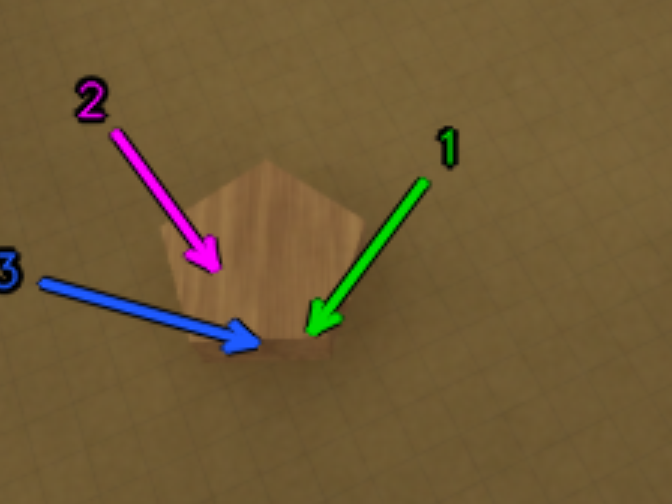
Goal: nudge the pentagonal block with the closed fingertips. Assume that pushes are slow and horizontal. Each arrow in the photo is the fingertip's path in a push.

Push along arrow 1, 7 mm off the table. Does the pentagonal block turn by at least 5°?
Yes

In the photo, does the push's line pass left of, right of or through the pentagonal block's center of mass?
Right of it

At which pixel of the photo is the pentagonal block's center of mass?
(266, 267)

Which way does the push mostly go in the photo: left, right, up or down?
down
